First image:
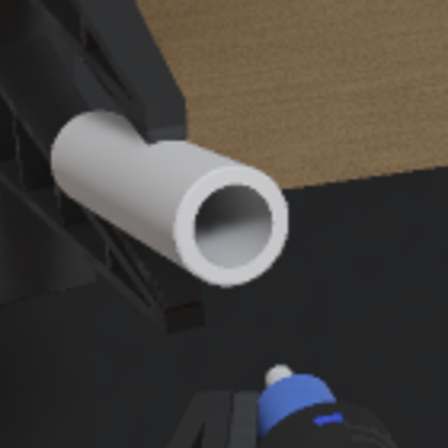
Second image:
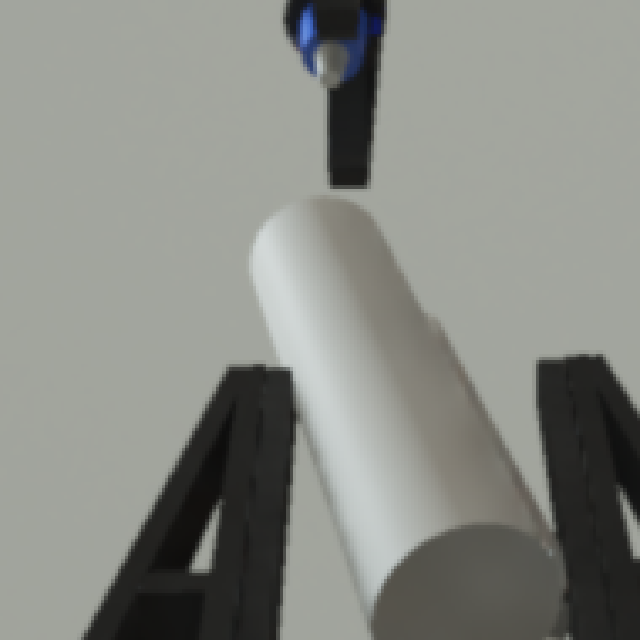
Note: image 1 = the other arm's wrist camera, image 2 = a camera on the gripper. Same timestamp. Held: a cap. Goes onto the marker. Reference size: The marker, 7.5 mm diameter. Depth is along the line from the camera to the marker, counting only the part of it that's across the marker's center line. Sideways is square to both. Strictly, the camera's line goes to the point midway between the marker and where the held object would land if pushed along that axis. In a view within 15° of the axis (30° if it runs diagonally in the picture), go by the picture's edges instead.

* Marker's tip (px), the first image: (278, 377)
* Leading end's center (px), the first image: (233, 226)
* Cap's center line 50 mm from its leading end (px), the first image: (99, 158)
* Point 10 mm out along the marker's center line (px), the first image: (251, 319)
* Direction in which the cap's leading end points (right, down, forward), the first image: [0.45, 0.07, -0.89]
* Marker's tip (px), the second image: (329, 79)
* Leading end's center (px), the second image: (317, 257)
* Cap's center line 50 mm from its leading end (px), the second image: (464, 601)
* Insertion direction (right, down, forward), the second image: [0.00, -0.46, 0.89]
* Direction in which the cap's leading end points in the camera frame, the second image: [-0.24, -0.29, 0.93]
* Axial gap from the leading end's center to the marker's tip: 28.4 mm
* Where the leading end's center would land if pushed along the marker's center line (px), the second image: (331, 99)
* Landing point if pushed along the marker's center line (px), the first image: (306, 371)
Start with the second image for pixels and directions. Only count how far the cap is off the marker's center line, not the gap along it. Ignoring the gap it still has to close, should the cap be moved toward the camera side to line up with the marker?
Yes
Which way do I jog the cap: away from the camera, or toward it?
toward
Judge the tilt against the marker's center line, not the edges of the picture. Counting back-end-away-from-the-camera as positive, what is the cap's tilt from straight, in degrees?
-11 degrees
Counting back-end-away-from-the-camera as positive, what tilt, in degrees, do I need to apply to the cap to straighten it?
11 degrees
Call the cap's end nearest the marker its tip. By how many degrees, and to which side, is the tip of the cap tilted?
13° to the left
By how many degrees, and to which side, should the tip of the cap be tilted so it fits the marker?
13° to the right
